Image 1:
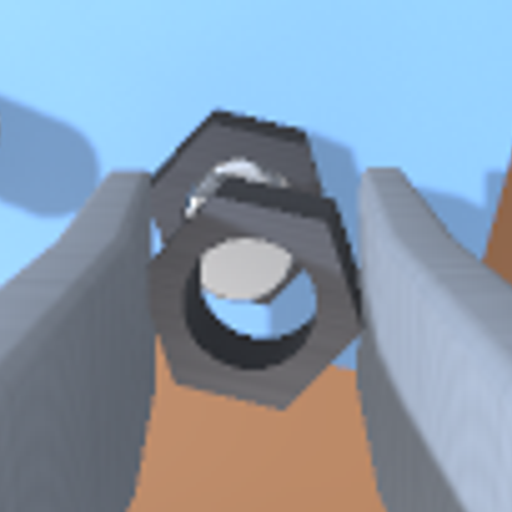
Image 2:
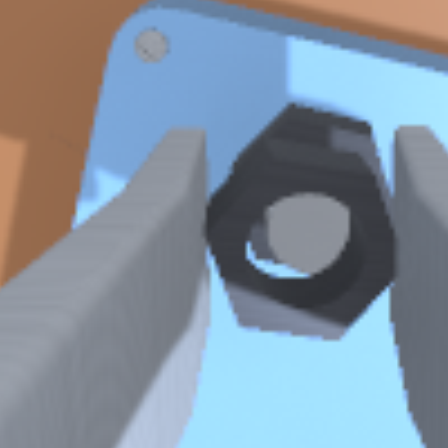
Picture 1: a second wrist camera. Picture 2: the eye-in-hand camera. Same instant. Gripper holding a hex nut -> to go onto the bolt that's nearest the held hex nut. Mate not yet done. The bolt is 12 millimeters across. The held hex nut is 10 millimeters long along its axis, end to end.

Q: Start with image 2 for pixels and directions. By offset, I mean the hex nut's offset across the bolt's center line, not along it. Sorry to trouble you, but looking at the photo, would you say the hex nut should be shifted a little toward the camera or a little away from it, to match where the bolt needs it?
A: away
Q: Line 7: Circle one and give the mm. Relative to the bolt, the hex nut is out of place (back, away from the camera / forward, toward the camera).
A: Forward, toward the camera, 2 mm
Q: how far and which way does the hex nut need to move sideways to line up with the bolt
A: 2 mm right
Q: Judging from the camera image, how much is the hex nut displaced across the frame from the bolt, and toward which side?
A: 2 mm toward the left
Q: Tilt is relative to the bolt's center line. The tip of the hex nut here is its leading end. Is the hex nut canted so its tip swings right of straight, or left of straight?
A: Left
